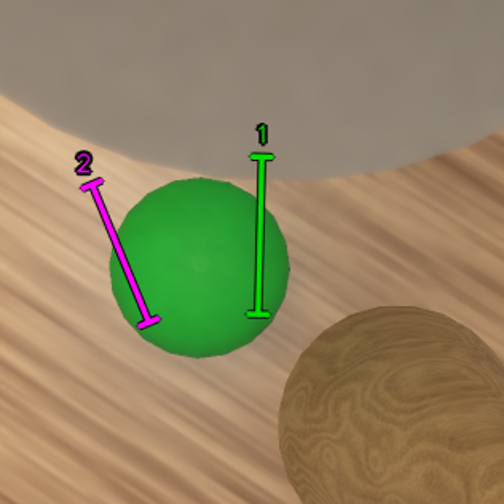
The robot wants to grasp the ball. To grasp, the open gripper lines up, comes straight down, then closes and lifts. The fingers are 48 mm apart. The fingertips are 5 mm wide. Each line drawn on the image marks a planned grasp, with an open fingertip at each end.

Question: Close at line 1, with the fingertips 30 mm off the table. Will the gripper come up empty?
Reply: Yes.
